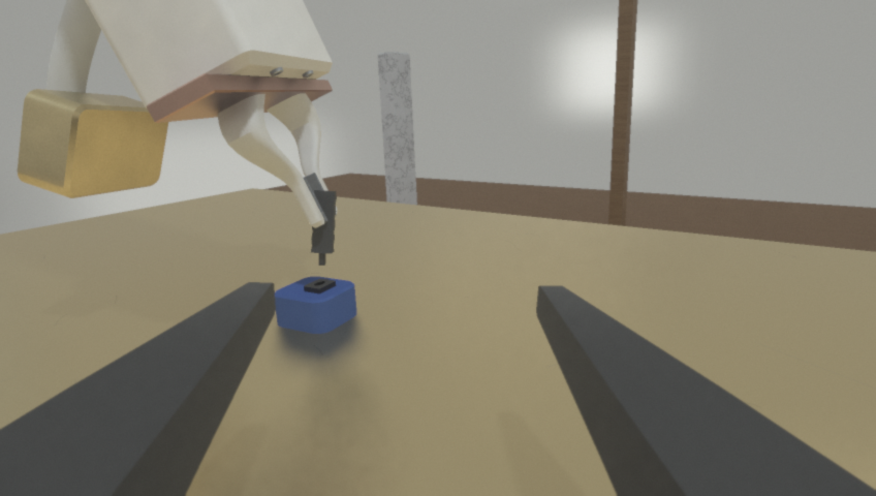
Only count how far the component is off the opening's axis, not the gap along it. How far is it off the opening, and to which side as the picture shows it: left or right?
1.7 mm to the right
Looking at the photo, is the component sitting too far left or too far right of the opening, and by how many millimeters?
Too far right, 1.7 mm
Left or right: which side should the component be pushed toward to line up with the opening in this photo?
left
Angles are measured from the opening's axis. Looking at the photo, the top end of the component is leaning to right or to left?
right
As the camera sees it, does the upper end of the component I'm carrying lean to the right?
Yes
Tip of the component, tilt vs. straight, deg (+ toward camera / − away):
8°
